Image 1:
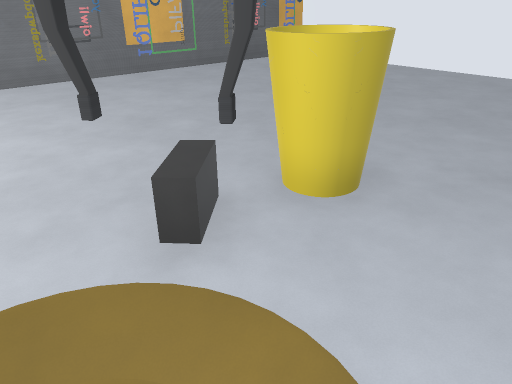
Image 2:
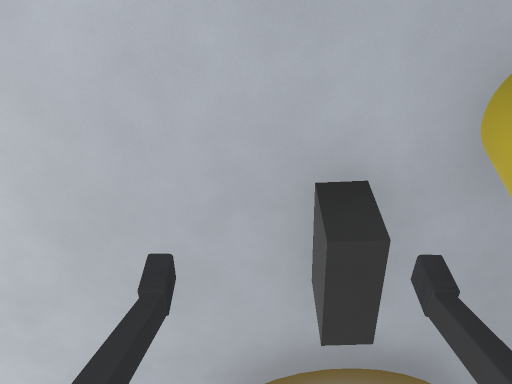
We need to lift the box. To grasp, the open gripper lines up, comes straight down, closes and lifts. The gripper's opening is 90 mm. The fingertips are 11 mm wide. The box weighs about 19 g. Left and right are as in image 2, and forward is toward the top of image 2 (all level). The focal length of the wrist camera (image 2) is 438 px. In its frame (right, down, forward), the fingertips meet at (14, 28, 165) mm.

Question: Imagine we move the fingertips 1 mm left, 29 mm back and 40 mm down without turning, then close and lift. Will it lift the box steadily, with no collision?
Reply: Yes

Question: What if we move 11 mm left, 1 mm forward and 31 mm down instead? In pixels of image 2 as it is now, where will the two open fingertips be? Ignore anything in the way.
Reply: (160, 213) and (368, 214)

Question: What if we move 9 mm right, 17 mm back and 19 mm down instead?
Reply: (206, 263) and (412, 264)

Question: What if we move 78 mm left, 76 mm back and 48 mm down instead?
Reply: (63, 303) and (223, 303)

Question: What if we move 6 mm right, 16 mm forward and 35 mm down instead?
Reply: (198, 178) and (411, 179)

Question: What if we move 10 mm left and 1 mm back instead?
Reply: (149, 269) and (386, 270)

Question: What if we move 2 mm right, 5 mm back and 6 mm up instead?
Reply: (178, 287) and (419, 287)
